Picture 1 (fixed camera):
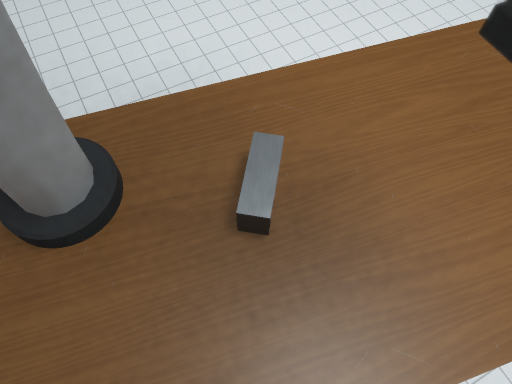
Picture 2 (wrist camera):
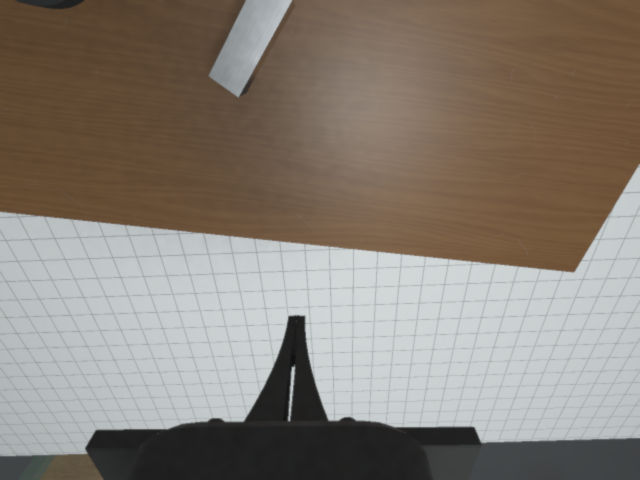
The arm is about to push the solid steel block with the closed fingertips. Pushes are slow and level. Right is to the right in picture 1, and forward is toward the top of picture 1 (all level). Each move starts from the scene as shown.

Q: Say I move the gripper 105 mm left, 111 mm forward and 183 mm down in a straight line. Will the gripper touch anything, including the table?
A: Yes

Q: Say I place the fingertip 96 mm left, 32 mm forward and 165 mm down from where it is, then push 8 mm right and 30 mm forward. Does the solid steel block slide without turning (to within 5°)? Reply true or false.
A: true

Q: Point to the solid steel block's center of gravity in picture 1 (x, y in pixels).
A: (261, 182)

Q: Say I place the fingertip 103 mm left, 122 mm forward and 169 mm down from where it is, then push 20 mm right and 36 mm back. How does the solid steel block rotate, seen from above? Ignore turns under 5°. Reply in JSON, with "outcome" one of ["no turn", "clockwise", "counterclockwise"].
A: {"outcome": "clockwise"}

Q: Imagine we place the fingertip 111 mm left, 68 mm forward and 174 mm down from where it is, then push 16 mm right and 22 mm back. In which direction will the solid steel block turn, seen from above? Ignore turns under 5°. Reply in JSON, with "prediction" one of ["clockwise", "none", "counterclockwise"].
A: {"prediction": "counterclockwise"}

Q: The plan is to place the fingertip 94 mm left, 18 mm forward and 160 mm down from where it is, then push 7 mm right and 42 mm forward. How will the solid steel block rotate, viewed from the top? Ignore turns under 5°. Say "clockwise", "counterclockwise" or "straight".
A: straight

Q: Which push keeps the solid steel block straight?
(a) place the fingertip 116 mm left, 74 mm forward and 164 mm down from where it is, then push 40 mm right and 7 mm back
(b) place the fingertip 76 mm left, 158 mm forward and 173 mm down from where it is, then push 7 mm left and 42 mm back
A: (b)

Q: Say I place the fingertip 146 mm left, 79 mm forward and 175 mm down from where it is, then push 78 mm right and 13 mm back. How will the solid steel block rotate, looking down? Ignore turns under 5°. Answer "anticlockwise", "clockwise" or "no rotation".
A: anticlockwise

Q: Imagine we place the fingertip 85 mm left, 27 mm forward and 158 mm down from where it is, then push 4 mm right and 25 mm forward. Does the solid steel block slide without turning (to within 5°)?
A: Yes
